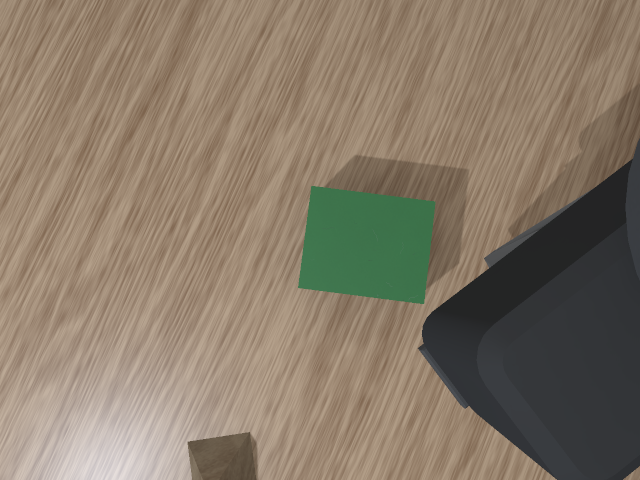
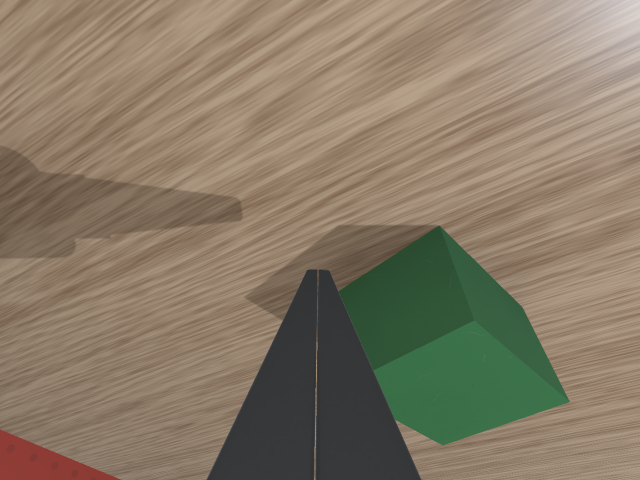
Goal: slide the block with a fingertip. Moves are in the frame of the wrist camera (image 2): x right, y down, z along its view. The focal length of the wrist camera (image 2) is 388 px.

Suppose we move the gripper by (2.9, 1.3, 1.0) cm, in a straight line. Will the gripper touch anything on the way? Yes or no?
Yes

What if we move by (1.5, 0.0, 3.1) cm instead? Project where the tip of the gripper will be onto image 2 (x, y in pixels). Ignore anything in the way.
(361, 269)

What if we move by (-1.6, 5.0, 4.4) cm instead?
(277, 399)
